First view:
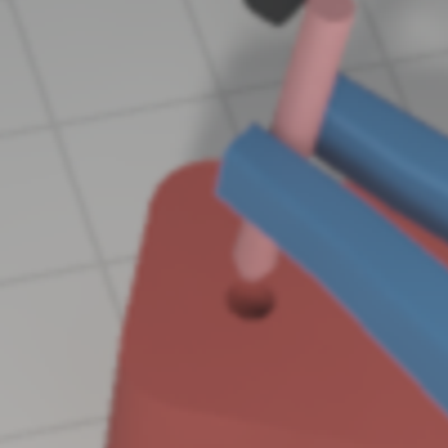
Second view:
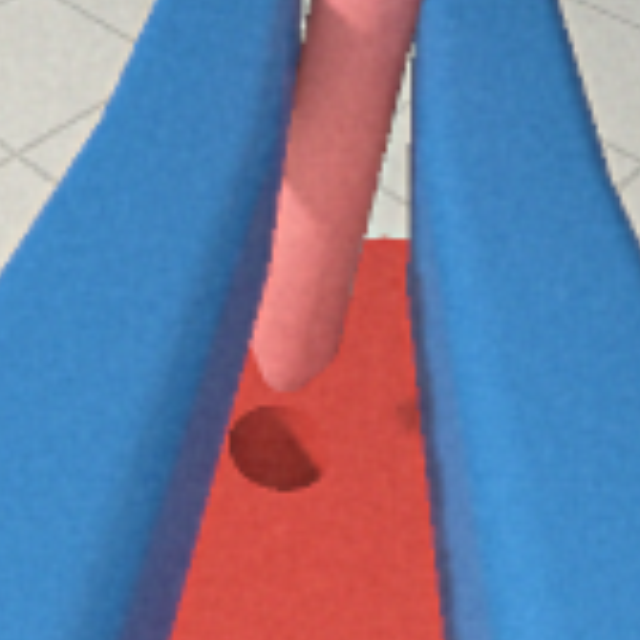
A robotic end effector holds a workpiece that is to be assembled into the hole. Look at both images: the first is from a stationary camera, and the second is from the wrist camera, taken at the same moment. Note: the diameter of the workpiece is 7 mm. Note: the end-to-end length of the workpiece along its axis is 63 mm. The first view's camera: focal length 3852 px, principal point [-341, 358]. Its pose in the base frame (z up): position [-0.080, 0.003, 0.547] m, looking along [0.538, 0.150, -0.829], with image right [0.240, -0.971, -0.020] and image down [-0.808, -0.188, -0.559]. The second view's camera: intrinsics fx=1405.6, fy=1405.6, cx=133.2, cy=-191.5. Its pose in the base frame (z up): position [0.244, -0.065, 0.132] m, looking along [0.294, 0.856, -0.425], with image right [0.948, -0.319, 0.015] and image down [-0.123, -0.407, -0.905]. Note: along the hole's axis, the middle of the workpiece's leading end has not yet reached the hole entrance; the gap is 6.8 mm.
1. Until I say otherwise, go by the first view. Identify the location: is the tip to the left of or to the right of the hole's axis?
left
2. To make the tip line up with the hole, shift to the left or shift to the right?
right
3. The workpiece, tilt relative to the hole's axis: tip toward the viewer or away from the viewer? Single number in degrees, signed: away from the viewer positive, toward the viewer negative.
-4
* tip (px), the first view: [250, 272]
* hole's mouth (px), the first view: [250, 299]
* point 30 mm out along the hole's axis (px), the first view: [271, 188]
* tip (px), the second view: [284, 373]
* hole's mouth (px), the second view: [279, 446]
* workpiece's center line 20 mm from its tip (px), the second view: [327, 176]
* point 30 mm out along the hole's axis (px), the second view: [305, 138]
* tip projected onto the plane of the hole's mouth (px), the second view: [279, 437]
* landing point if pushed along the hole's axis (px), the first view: [246, 297]
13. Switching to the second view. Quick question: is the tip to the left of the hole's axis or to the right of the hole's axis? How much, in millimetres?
0.1 mm left
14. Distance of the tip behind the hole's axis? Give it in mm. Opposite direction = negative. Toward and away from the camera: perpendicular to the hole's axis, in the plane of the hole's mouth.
0.9
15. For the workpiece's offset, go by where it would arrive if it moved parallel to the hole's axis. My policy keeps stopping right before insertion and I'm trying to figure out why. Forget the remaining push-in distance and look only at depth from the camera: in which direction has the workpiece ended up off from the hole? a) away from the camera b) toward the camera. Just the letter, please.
a
